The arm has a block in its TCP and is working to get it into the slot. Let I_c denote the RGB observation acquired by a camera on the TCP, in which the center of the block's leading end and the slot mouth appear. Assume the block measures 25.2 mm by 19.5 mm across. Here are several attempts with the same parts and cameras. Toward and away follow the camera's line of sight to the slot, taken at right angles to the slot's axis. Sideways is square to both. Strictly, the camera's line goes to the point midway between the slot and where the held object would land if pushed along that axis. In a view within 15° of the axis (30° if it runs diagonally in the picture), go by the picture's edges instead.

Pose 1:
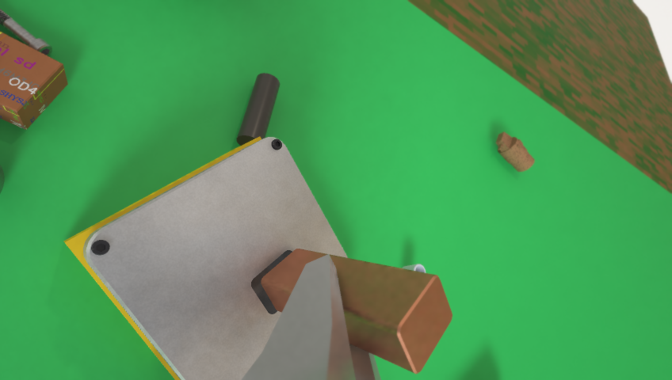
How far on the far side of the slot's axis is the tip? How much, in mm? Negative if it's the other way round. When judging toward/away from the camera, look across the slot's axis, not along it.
1.9
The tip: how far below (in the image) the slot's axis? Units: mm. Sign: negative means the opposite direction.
-1.8
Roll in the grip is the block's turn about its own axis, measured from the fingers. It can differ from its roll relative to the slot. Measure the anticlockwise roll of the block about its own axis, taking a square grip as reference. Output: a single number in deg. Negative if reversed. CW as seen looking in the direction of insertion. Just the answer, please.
2.5
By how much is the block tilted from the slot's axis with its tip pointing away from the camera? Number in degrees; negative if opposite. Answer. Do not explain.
-4.6
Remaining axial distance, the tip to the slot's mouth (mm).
2.9 mm

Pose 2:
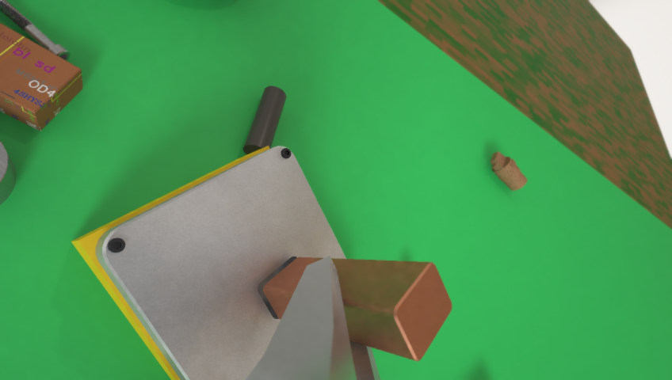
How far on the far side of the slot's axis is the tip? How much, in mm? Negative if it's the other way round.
0.0
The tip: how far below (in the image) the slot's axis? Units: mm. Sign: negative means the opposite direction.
0.0
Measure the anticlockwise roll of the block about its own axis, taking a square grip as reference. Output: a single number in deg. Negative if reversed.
0.0
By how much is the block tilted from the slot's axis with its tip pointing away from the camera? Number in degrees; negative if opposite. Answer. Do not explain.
0.0
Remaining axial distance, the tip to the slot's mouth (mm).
4.1 mm

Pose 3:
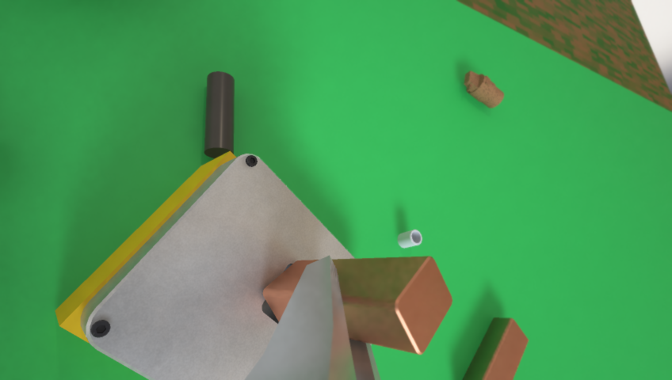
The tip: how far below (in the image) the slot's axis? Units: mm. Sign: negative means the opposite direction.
-2.4
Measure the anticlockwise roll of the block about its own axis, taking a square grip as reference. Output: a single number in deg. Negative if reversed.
0.0
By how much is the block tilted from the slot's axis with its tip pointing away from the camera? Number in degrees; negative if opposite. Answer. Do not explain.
0.0
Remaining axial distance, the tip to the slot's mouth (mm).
0.7 mm

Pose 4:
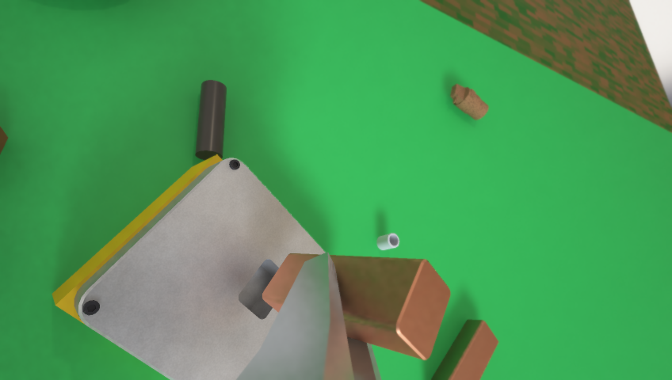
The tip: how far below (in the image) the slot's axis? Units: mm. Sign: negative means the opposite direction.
-3.5
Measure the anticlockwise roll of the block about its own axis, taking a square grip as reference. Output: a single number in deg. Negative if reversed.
18.1
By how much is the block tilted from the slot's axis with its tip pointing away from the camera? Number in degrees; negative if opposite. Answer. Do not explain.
-0.7
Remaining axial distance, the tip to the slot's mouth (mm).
22.4 mm

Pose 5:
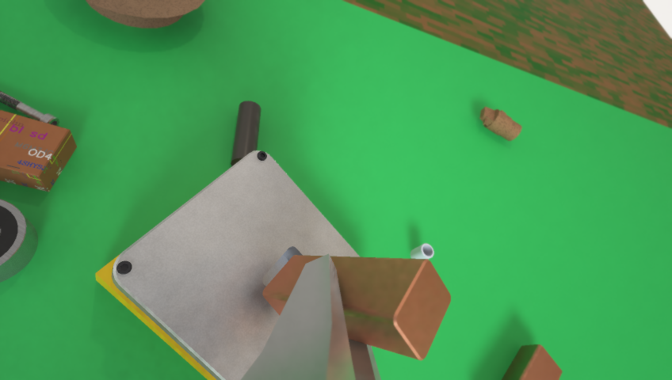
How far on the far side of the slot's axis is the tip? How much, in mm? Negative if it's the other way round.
-7.1
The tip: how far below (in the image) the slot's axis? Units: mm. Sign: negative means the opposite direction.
5.4
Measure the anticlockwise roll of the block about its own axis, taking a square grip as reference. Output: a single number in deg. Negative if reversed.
9.7
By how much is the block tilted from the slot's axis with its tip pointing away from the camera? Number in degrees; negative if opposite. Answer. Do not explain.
-6.1
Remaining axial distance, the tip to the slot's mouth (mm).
13.2 mm

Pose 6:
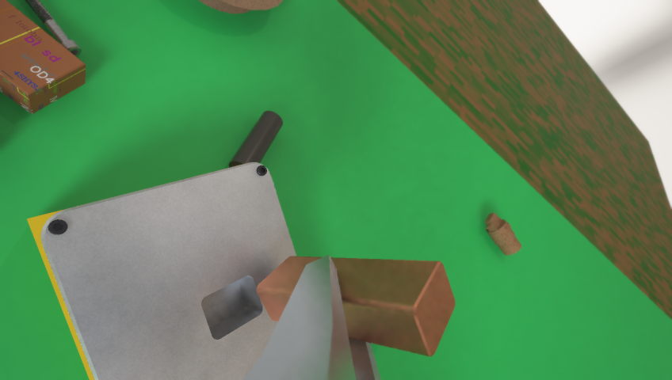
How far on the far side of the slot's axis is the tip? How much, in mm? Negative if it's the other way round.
14.1
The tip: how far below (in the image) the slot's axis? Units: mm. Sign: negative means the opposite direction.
-12.7
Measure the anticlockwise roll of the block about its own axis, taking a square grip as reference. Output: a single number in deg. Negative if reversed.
0.3
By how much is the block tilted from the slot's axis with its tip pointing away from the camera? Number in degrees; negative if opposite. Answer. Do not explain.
-8.3
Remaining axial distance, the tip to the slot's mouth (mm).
13.5 mm
